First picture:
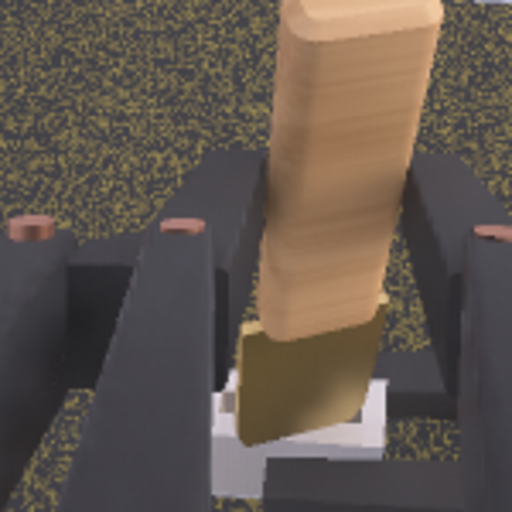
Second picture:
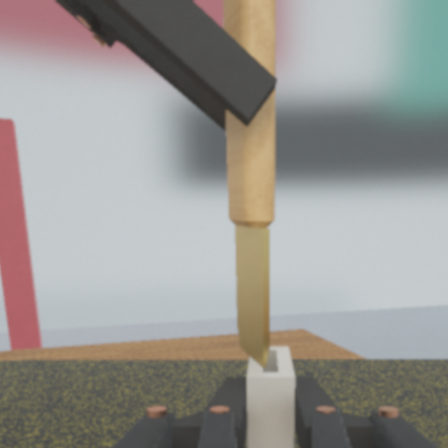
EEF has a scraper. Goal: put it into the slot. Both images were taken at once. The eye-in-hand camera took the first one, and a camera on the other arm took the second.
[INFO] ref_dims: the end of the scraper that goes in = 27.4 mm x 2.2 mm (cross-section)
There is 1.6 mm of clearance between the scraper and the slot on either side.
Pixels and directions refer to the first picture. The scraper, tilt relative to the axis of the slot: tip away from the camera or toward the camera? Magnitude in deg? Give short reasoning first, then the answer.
Tip at [297, 432]
50 mm back along its center line: [318, 299]
If it were straight, that would be at [296, 296]
The difference has a component of 2.7 px toward the camera
At about 4.86 px/mm, that's 2.7 / 4.86 = 0.6 mm
Its top leans asin(0.6 / 50) = 1° that way, so its tip points away from the camera
Answer: 1° away

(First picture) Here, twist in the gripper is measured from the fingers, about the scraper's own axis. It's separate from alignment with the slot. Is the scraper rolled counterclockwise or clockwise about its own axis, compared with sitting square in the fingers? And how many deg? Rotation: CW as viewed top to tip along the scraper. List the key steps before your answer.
Across its tip, its midline runs from [245, 445] to [348, 418]
Square in the fingers, that would run from [243, 429] to [351, 434]
So it's rolled about 18° counterclockwise
Answer: 18° counterclockwise

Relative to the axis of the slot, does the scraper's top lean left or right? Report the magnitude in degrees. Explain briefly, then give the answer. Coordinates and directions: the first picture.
Tip at [297, 432]
50 mm back along its center line: [318, 299]
If it were straight, that would be at [296, 296]
The difference has a component of 21.9 px right
At about 5.69 px/mm, that's 21.9 / 5.69 = 3.8 mm
Its top leans asin(3.8 / 50) = 4° that way, so its tip points left
Answer: 4° right

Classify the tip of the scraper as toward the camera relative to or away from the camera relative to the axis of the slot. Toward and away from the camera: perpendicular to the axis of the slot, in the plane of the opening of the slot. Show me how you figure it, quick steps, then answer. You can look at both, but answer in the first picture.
The first picture: tip at [297, 432], slot at [291, 406]
The second picture: tip at [252, 357], slot at [270, 360]
Let g be the gap along the axis, d the offset away from the first picture's camera, and s the offset to the right in the first picture
s ≈ 1.3 mm
In the first picture it looks -5.1 mm out along the axis: 0.47 g + 0.88 d - 0.01 s = -5.1
In the second picture it looks 0.9 mm out along the axis: 0.96 g + 0.03 d - 0.27 s = 0.9
Solving: g = 1.5 mm, d = -6.6 mm
Answer: Toward

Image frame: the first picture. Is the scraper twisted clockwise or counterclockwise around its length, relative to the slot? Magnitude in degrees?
22° counterclockwise
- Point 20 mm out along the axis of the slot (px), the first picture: [290, 357]
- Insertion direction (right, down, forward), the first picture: [-0.02, 0.72, 0.70]
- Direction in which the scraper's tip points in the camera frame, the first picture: [-0.10, 0.71, 0.70]
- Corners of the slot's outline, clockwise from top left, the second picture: [263, 349], [276, 349], [278, 372], [262, 372]
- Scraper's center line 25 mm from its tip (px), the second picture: [251, 288]
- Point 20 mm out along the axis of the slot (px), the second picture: [270, 305]
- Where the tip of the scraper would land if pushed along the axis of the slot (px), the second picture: [252, 361]
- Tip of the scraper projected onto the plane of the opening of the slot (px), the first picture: [297, 435]
